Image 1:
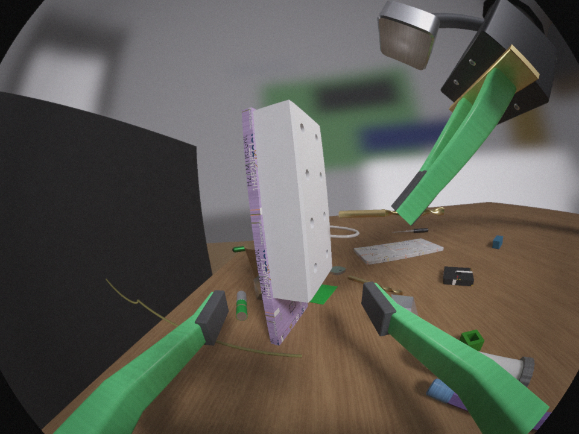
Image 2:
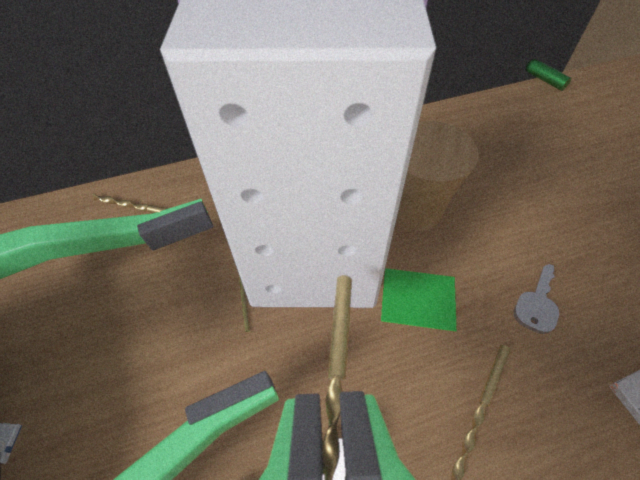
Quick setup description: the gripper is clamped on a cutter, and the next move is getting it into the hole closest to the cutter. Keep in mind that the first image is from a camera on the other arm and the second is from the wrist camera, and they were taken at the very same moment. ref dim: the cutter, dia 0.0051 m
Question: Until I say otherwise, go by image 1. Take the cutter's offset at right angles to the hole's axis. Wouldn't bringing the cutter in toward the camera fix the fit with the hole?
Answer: No

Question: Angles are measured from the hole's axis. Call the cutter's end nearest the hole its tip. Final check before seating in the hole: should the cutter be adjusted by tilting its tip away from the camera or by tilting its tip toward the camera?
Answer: It should be adjusted by tilting its tip 5.2° toward the camera.
